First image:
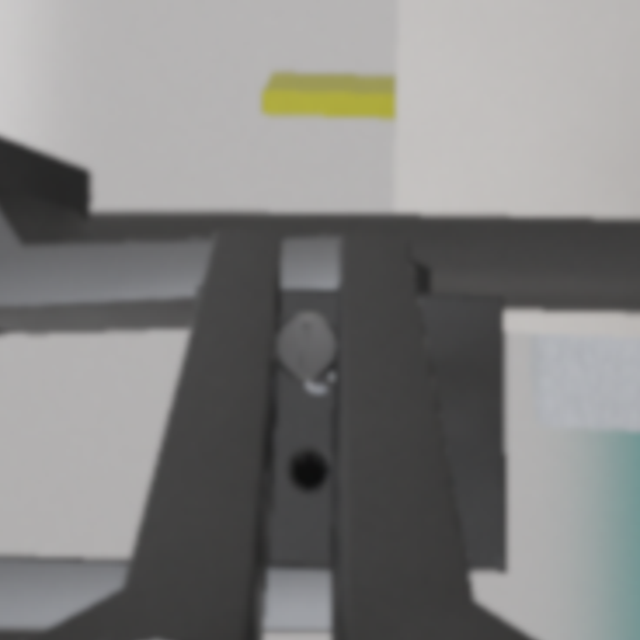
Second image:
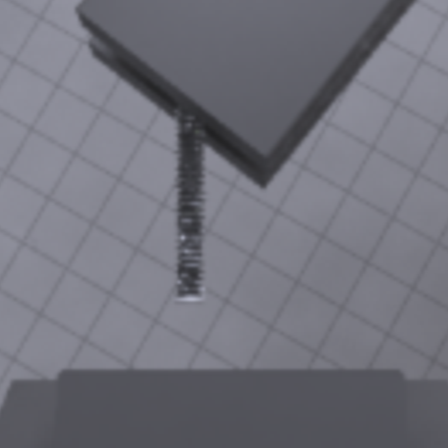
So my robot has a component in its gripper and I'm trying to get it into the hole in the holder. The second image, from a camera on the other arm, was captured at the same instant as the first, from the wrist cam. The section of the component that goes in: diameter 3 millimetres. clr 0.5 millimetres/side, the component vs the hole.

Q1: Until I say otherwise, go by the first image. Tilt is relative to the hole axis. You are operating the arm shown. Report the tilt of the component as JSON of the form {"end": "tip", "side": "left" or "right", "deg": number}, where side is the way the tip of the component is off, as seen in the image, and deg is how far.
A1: {"end": "tip", "side": "right", "deg": 3.4}

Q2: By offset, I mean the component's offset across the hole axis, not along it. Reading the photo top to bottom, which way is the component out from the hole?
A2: Toward the top

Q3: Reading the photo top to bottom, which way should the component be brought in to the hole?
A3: Toward the bottom

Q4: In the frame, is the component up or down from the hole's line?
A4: It's up from the line in the frame.

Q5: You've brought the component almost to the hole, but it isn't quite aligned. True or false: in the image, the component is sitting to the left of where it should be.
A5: False

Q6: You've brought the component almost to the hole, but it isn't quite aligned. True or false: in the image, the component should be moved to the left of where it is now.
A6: True
